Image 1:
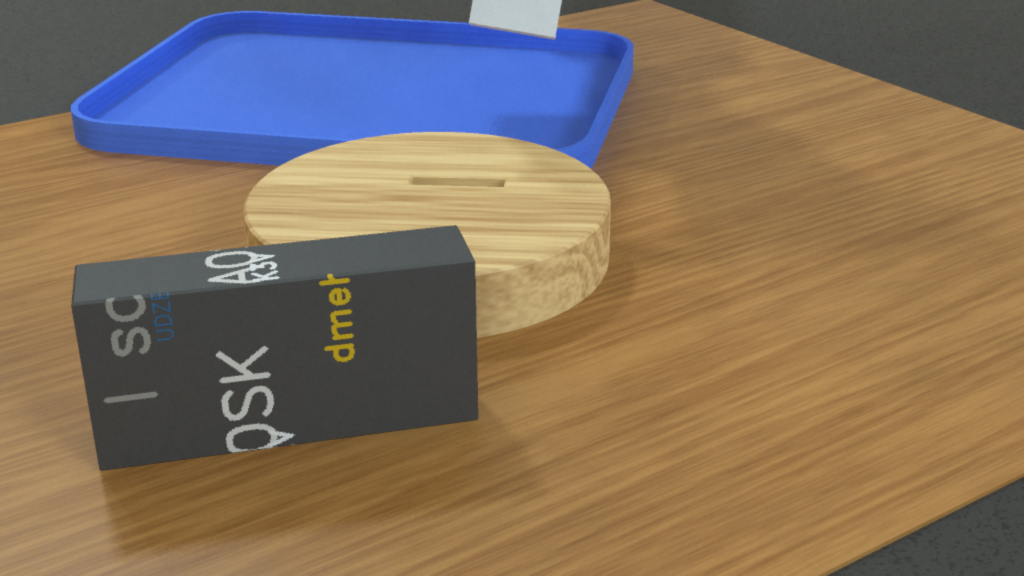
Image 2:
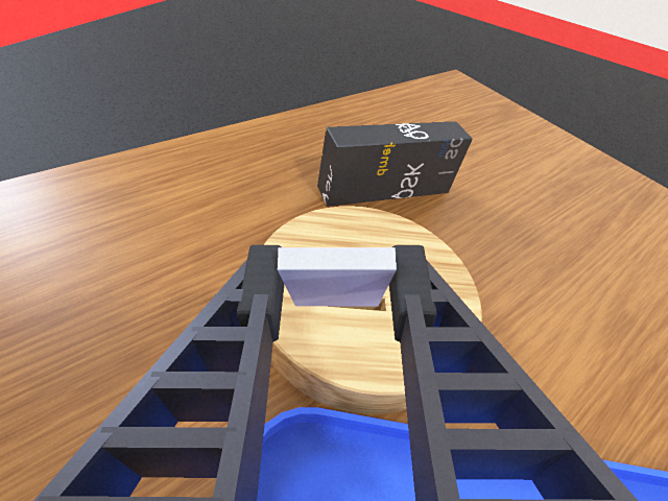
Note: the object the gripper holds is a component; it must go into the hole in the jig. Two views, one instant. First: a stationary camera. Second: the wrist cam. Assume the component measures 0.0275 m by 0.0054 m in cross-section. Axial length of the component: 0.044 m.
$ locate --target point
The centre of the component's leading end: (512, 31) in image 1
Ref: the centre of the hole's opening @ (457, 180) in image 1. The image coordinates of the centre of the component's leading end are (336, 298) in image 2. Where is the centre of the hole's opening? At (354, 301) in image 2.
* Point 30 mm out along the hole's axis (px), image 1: (455, 88)
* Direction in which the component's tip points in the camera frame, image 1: [-0.17, 0.98, 0.06]
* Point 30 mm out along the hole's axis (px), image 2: (368, 258)
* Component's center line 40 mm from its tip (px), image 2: (336, 263)
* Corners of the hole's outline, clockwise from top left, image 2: (323, 292), (385, 297), (386, 310), (323, 305)
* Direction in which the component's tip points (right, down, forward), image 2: [0.01, 0.32, 0.95]
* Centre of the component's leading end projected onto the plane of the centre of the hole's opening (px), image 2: (321, 355)
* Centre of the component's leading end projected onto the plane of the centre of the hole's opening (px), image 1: (512, 148)
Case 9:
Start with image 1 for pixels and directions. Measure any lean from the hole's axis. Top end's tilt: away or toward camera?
away
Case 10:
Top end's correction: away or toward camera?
toward
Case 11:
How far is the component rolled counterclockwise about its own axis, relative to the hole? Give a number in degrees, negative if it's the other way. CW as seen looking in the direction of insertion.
+1
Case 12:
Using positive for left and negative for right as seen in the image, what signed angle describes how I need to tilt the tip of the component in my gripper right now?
-11°
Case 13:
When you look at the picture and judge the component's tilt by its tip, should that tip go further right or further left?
The tip should go further right.
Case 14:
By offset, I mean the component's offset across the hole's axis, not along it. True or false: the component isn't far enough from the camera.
False
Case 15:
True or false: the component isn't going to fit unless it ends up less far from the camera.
True
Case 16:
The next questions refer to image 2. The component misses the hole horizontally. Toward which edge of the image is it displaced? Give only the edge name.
left
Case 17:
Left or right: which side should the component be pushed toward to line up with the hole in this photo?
right
